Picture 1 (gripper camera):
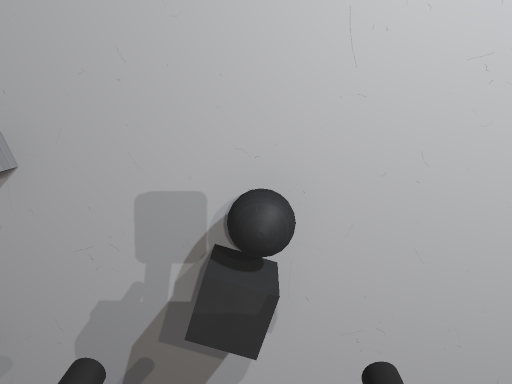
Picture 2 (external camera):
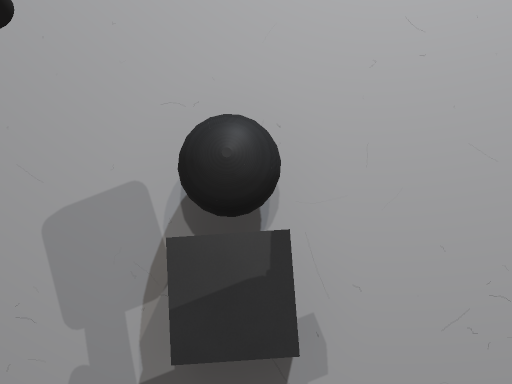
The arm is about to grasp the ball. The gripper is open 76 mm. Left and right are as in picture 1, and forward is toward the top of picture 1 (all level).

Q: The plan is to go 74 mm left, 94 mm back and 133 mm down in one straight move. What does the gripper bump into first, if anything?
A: Nothing
